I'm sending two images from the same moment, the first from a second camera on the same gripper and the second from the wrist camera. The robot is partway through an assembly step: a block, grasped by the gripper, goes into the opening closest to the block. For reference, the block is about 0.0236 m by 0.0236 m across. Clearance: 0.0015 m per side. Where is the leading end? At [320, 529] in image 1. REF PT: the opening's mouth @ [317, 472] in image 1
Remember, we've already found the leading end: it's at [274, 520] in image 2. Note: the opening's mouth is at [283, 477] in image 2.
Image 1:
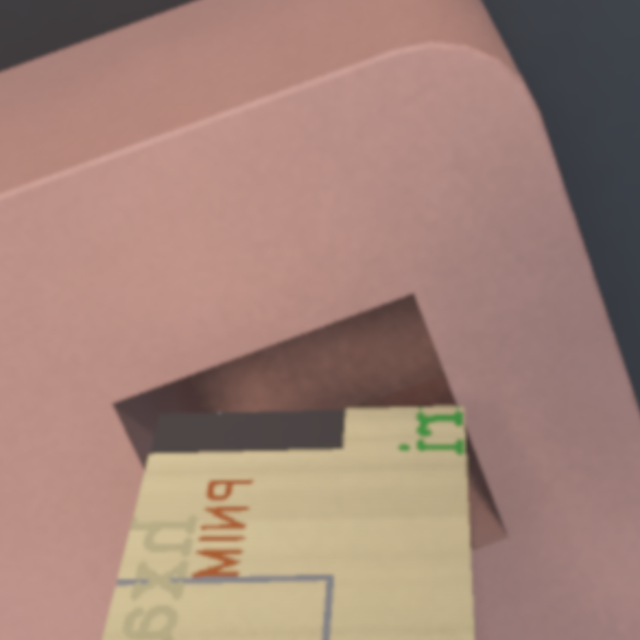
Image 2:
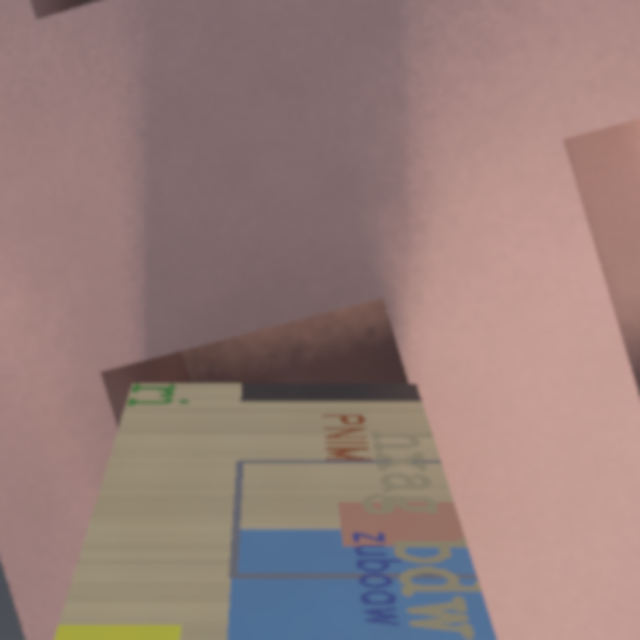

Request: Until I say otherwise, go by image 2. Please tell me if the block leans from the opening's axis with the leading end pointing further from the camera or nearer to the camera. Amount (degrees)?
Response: further, 4 deg

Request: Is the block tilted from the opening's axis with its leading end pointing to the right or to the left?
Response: left

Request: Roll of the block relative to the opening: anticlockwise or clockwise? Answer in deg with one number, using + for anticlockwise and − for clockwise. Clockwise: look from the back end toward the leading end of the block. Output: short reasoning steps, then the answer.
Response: Across its leading end, its midline runs from [140, 520] to [410, 521]
Matched to the opening, that would run from [146, 558] to [404, 482]
So it's rolled about 17° clockwise
Answer: -17

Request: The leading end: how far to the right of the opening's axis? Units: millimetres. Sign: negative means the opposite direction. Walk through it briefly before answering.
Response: Leading end at [274, 520], opening at [283, 477]
Gap along the axis ≈ 8.0 mm
Pushed straight in, it lands at [286, 483]
Its miss has a component of 5.0 px to the right
Scale that way ≈ 11.33 px/mm
Offset = 5.0 / 11.33 = 0.4 mm
Answer: 0.4

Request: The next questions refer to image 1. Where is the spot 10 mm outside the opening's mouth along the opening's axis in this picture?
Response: [326, 549]

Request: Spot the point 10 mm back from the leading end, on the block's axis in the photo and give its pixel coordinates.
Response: [312, 620]

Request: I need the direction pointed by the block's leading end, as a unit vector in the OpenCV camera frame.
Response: [0.01, -0.37, 0.93]

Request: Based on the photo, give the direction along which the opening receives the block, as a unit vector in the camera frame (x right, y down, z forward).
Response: [-0.13, -0.33, 0.94]

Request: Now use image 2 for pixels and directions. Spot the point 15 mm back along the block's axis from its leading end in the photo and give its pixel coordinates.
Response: [275, 600]

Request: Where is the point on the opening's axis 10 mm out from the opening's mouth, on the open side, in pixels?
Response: [267, 525]

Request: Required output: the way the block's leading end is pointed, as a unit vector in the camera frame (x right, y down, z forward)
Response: [0.01, -0.04, 1.00]

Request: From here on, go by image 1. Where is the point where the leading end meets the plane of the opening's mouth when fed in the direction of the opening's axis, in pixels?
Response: [313, 468]

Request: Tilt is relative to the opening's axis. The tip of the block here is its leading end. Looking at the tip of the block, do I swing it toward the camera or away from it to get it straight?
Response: Away
